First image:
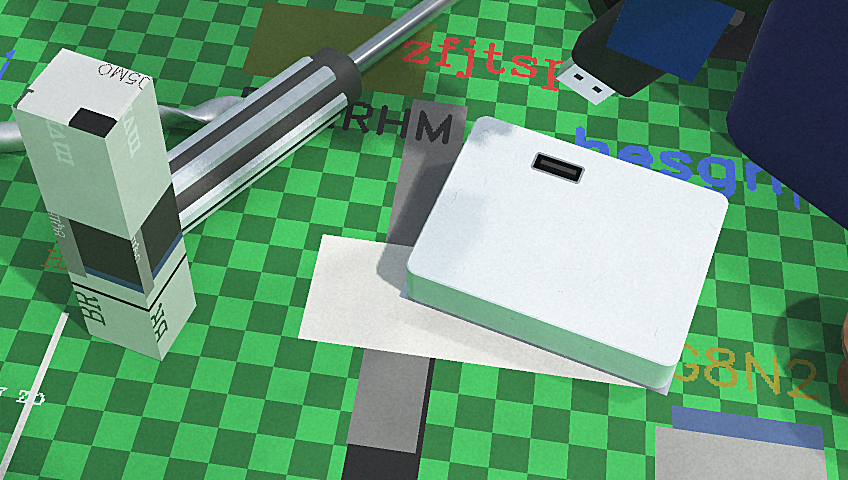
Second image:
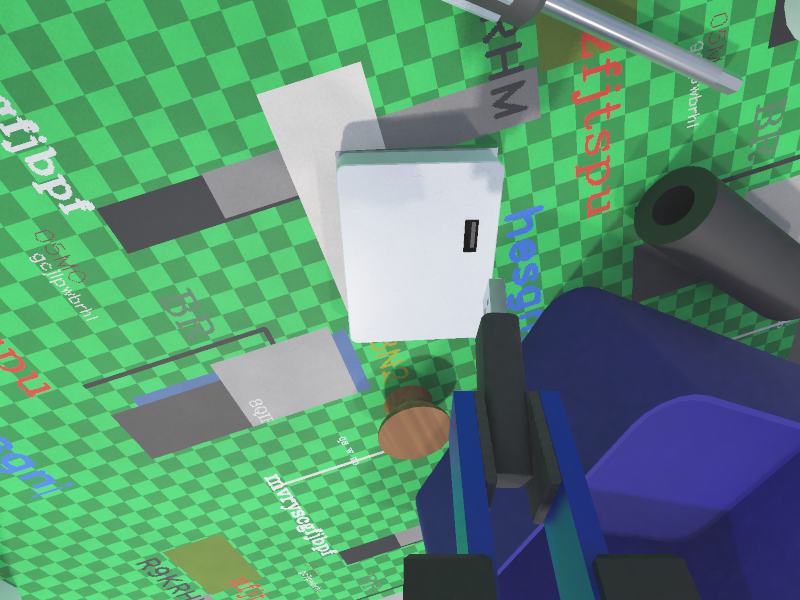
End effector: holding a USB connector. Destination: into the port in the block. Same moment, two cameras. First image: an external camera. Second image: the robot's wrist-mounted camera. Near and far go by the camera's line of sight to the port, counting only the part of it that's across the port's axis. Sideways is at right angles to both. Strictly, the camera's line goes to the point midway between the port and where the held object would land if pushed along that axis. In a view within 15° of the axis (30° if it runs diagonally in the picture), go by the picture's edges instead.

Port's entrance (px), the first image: [557, 167]
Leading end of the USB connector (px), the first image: [578, 84]
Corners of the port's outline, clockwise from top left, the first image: [538, 153], [582, 168], [577, 182], [532, 167]
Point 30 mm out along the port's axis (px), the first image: [573, 93]
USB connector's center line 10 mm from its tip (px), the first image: [601, 68]
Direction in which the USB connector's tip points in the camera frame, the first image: [-0.38, 0.24, 0.89]
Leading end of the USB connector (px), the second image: [493, 289]
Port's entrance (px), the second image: [470, 236]
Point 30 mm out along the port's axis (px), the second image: [490, 280]
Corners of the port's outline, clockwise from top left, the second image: [465, 219], [479, 219], [476, 252], [462, 252]
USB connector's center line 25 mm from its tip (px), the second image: [498, 373]
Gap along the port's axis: 33.7 mm
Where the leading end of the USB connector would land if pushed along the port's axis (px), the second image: [470, 238]
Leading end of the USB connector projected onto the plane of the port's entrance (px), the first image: [561, 168]
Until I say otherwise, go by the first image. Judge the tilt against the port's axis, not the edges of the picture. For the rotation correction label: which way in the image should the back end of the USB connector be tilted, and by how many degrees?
Left, 24°
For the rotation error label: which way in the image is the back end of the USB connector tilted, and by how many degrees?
Right, 24°
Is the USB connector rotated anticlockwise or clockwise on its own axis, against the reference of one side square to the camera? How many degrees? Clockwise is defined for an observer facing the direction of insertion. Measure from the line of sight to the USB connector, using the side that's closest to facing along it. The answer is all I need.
Anticlockwise, 25 degrees
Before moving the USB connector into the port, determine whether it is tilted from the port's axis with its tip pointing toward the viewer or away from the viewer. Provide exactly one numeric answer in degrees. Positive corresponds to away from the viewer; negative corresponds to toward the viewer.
11
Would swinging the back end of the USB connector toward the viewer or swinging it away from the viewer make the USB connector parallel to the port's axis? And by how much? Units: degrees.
Away, 11 degrees
